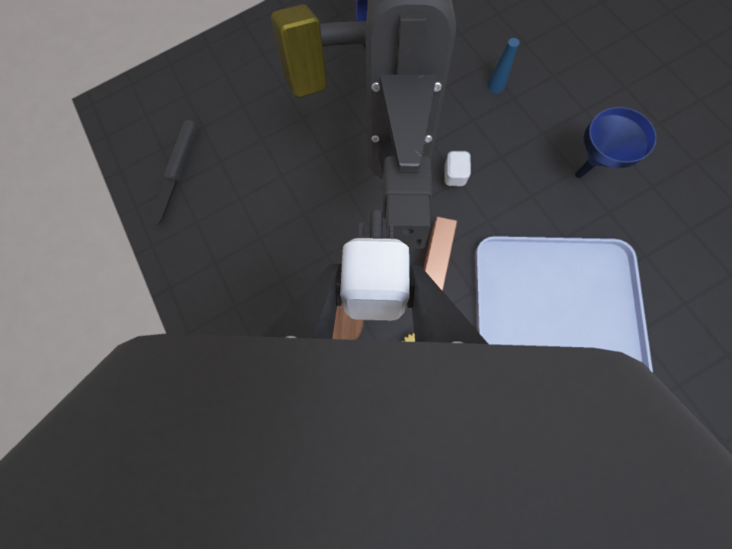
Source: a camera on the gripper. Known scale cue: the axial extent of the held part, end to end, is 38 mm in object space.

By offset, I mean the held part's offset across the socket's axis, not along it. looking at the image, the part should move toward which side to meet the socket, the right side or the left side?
the right side
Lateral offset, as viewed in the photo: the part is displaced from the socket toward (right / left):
Left
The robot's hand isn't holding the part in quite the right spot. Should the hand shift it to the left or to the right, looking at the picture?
It should shift it to the right.
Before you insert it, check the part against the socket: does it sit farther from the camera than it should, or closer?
Closer
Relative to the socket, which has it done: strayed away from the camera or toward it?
toward
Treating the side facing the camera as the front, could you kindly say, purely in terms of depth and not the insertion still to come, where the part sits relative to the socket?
In front of it
